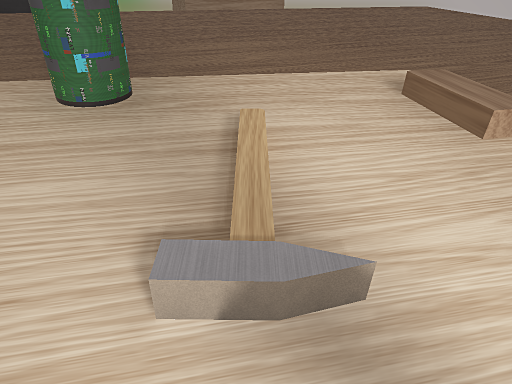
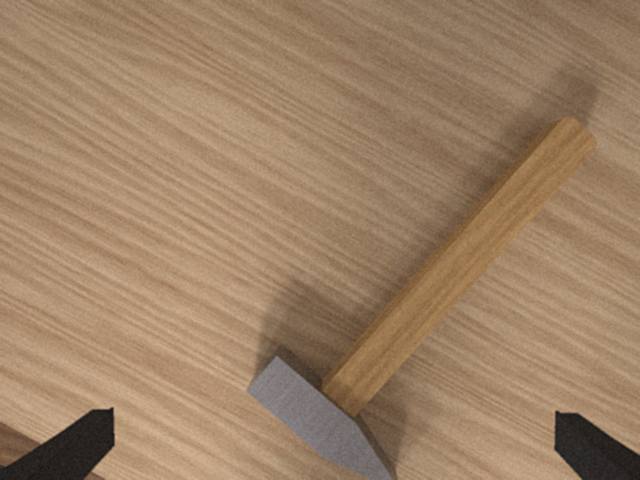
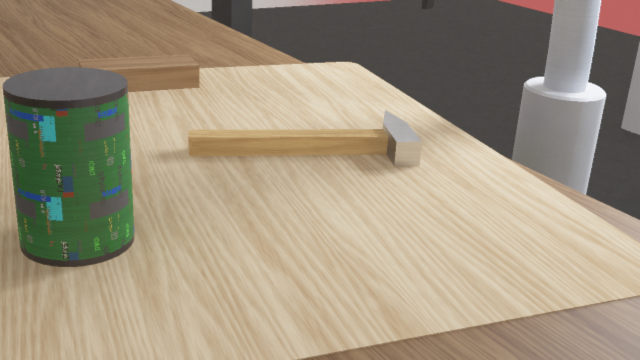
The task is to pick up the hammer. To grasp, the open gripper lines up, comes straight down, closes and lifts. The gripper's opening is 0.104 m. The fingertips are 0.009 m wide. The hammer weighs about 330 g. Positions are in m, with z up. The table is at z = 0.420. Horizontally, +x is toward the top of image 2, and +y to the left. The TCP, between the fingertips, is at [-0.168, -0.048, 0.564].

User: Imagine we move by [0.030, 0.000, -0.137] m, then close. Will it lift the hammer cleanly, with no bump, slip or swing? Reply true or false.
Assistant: false

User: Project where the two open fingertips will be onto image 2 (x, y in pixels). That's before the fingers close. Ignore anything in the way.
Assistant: [229, 252] and [435, 252]

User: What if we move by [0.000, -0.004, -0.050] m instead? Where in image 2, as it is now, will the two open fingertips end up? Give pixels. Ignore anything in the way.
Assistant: [189, 363] and [500, 365]

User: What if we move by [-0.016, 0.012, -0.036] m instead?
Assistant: [127, 425] and [461, 428]

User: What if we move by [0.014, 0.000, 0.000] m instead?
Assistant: [113, 367] and [556, 369]
